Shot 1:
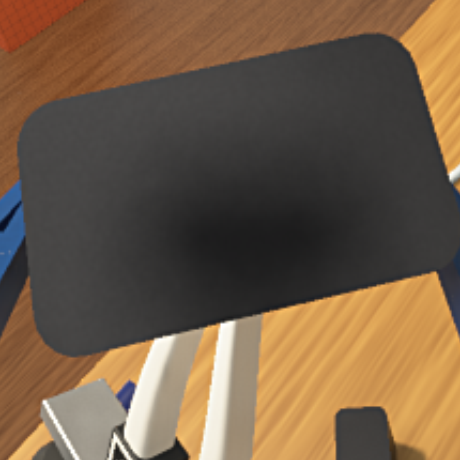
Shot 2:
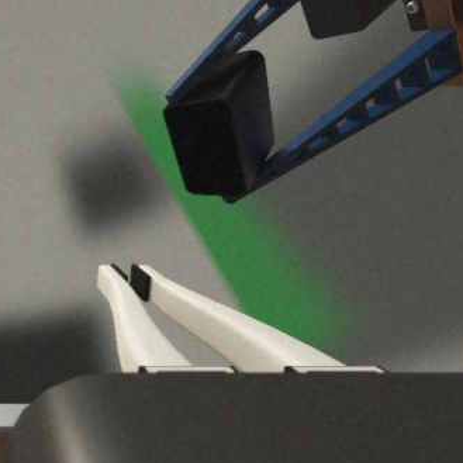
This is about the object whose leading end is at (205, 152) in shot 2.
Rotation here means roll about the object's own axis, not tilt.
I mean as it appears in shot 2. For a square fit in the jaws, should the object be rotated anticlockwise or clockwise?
Anticlockwise
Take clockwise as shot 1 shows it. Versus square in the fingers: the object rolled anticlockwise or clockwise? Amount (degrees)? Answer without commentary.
Anticlockwise, 14 degrees
